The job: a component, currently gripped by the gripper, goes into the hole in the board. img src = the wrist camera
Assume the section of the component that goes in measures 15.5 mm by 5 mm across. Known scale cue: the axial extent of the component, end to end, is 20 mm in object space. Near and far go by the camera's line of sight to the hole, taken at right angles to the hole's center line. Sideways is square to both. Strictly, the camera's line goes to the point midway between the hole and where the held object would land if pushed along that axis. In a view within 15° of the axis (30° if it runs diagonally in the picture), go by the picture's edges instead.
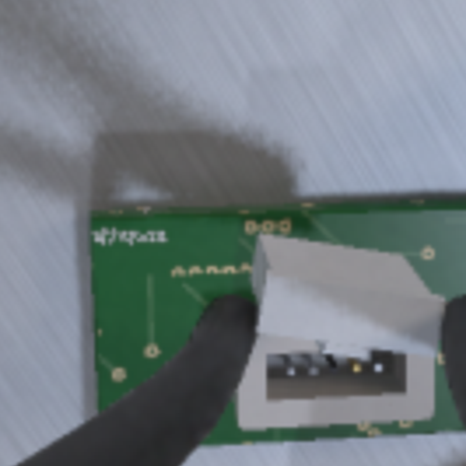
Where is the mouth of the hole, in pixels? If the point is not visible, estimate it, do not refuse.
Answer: [336, 374]

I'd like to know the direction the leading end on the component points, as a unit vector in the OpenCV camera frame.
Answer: [-0.16, -0.23, 0.96]

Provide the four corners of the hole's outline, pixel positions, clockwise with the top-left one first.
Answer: [265, 354], [406, 347], [406, 393], [266, 401]

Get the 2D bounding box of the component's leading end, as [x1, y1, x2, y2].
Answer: [250, 232, 401, 299]

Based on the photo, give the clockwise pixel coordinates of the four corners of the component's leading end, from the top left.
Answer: [258, 232], [401, 254], [393, 299], [250, 278]

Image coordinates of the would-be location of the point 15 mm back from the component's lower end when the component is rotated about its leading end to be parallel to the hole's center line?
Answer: [346, 302]

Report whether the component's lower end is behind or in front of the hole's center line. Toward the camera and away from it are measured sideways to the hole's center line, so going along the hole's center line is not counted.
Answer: In front

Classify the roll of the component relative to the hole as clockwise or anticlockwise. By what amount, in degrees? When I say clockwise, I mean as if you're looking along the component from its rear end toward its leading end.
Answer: 11° clockwise

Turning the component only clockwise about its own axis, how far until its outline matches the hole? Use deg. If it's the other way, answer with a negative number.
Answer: -11

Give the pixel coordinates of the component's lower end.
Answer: [326, 266]

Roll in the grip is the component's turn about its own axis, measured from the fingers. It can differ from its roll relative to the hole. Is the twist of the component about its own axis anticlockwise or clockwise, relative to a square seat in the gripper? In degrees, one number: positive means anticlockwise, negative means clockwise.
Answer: -11

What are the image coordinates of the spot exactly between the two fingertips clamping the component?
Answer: [349, 318]

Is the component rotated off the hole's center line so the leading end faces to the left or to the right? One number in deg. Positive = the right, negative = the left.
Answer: 0
